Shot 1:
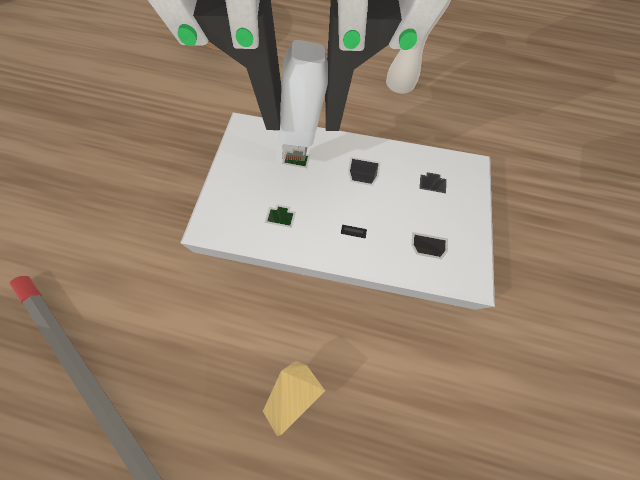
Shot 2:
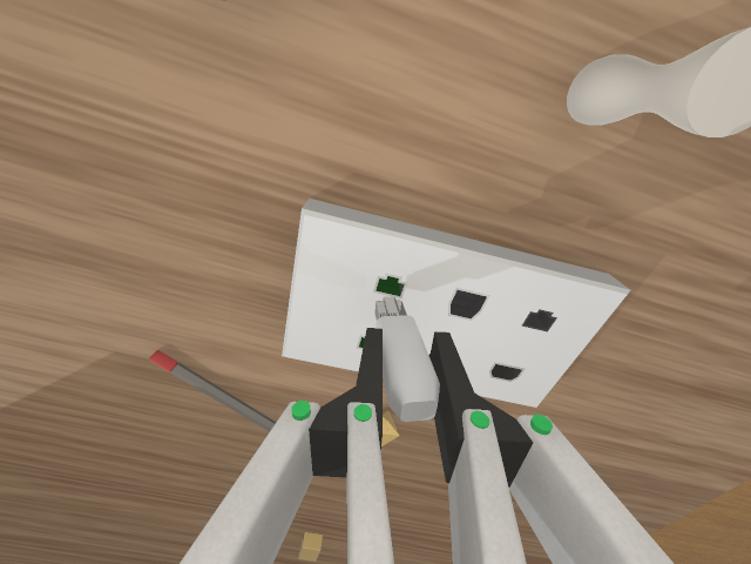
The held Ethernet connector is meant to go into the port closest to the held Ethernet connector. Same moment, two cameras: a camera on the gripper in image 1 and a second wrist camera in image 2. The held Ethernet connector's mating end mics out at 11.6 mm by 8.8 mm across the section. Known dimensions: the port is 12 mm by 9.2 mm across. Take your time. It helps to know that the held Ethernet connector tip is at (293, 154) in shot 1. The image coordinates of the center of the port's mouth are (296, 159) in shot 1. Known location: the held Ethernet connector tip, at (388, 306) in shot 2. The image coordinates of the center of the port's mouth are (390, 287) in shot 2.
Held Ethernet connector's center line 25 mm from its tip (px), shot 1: (298, 118)
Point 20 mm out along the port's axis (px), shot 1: (293, 133)
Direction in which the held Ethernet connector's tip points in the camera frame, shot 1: [-0.17, 0.32, 0.93]
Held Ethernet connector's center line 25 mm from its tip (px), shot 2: (399, 345)
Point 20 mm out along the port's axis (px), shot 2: (391, 312)
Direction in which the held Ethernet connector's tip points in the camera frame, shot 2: [-0.12, -0.52, 0.85]
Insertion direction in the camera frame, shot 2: [0.03, -0.50, 0.86]
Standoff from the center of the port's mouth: 9.3 mm
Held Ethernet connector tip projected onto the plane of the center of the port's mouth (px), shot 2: (387, 295)
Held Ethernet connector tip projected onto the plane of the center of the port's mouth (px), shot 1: (294, 165)
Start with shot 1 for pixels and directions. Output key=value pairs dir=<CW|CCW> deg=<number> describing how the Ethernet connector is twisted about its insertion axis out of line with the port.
dir=CCW deg=11
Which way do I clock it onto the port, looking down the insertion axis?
Clockwise
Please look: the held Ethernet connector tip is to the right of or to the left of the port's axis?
Left
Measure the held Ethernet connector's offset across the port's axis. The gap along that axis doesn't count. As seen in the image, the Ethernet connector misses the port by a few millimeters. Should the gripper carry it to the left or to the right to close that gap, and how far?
To the right, 1.2 mm
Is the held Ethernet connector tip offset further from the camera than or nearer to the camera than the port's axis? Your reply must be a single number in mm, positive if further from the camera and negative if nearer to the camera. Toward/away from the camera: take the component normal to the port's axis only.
-4.2
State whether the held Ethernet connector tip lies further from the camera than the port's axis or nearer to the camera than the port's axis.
Nearer
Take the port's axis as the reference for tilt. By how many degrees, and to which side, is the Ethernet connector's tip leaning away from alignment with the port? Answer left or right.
9 degrees, left
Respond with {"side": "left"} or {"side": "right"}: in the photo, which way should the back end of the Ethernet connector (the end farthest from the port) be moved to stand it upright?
{"side": "left"}
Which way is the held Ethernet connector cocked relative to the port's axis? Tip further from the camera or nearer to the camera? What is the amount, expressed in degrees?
Further, 2°
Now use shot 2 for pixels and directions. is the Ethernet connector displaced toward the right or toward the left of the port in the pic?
toward the left
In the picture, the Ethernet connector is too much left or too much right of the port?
Too much left
